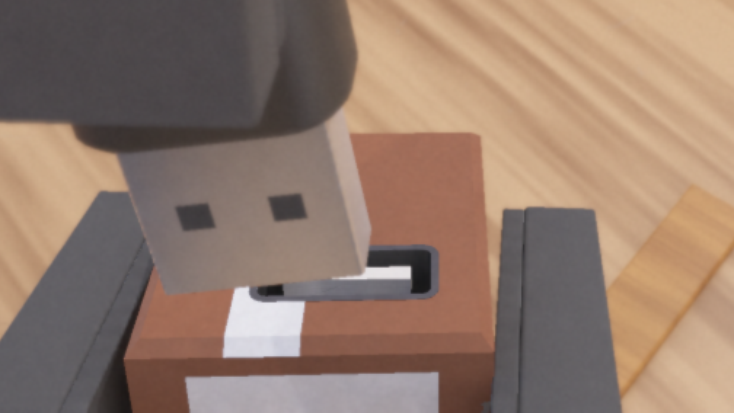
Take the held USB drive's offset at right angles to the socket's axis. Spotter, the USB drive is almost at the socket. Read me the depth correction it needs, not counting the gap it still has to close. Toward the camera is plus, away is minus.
-13.3 mm
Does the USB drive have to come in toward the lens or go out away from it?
out
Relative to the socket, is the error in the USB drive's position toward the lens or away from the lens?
Toward the lens
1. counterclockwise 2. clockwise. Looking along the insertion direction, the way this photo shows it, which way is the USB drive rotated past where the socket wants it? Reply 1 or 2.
2
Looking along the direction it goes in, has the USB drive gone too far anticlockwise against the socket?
No
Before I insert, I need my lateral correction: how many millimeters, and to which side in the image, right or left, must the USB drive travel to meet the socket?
4.9 mm, right
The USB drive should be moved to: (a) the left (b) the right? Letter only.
b
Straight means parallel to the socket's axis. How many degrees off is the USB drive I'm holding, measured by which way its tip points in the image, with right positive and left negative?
9°
